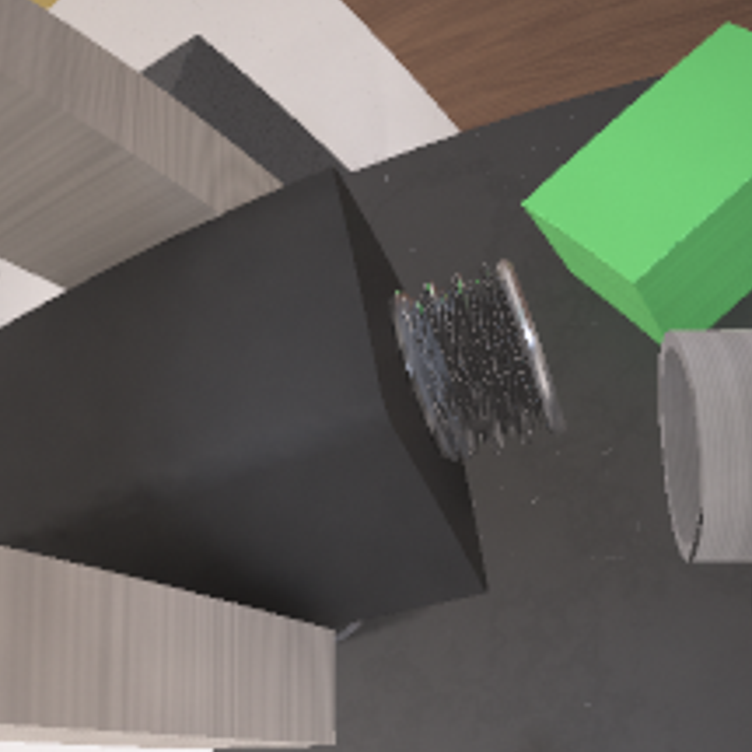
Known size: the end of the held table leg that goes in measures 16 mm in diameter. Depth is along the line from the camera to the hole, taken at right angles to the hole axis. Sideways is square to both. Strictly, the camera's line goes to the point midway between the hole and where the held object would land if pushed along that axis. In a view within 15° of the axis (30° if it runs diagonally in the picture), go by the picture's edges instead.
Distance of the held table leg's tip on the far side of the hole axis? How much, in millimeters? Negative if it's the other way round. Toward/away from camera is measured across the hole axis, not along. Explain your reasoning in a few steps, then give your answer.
Tip at (540, 345), hole at (679, 446)
Gap along the axis ≈ 11.3 mm
Pushed straight in, it lands at (670, 338)
Its miss has a component of 1.3 px nearer to the camera
Scale that way ≈ 2.08 px/mm
Offset = 1.3 / 2.08 = 0.6 mm
Answer: -0.6

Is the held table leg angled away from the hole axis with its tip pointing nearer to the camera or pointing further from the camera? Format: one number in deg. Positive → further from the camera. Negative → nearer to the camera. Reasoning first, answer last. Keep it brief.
If it were straight, the held table leg would be seen about 88° from end-on
It's seen about 90° from end-on
Its rear end leans 90 - 88 = 2° further from the camera, so its tip points nearer to the camera
Answer: -2

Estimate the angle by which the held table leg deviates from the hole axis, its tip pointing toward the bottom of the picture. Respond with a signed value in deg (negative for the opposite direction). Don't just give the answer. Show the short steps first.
Tip at (540, 345)
50 mm back along its center line: (55, 507)
If it were straight, that would be at (19, 421)
The difference has a component of 91.4 px toward the bottom of the picture
At about 9.65 px/mm, that's 91.4 / 9.65 = 9.5 mm
Its rear end leans asin(9.5 / 50) = 11° that way, so its tip points toward the top of the picture
Answer: -11

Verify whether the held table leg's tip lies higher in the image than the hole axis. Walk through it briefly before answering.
Tip at (540, 345), hole at (679, 446)
Gap along the axis ≈ 11.3 mm
Pushed straight in, it lands at (670, 338)
Its miss has a component of 108.5 px toward the top of the picture
Scale that way ≈ 11.93 px/mm
Offset = 108.5 / 11.93 = 9.1 mm
Answer: Yes
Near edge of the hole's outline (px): (699, 452)
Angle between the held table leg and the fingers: 80°
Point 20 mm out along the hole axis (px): (452, 458)
